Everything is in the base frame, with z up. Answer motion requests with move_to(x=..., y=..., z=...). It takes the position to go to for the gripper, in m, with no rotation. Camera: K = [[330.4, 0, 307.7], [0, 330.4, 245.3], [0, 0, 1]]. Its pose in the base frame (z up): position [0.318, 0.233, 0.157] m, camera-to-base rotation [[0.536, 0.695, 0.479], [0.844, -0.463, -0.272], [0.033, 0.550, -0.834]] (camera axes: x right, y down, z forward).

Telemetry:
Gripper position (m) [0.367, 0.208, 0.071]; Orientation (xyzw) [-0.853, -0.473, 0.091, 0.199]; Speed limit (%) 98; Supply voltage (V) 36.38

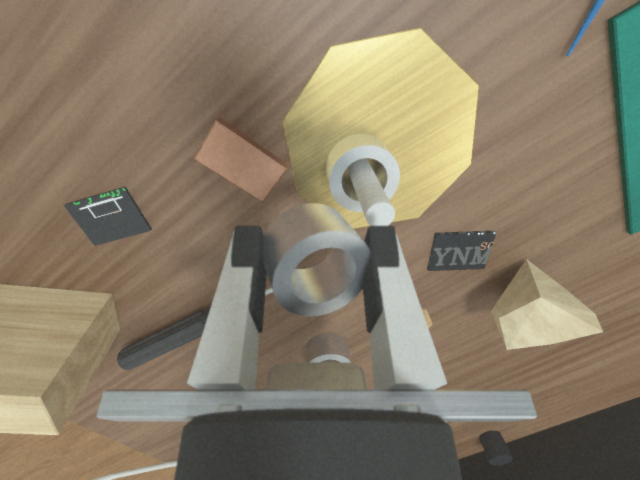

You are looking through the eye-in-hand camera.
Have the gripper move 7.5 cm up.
move_to(x=0.367, y=0.208, z=0.146)
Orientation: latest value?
[-0.853, -0.473, 0.091, 0.199]
